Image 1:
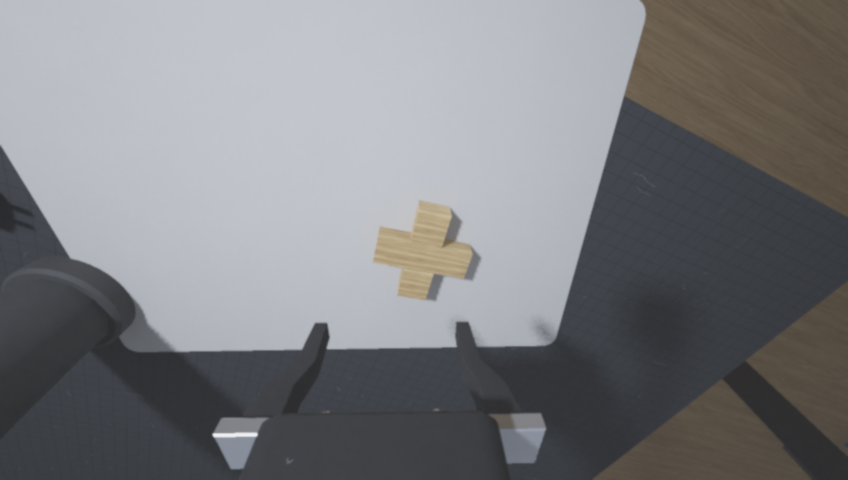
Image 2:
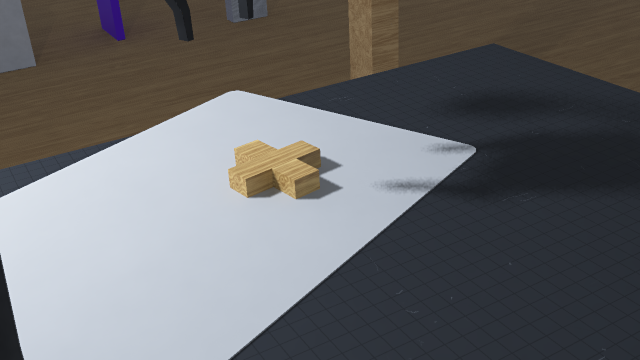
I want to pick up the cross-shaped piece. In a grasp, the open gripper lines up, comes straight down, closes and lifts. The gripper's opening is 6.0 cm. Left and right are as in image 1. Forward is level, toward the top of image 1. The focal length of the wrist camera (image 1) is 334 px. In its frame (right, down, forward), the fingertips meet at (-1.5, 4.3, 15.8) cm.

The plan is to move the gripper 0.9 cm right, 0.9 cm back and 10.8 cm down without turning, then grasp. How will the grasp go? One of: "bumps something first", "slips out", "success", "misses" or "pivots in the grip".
misses

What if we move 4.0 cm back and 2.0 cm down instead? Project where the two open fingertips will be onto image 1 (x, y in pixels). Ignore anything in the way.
(346, 355) and (448, 354)

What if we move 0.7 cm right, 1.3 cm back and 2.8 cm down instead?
(355, 310) and (460, 309)
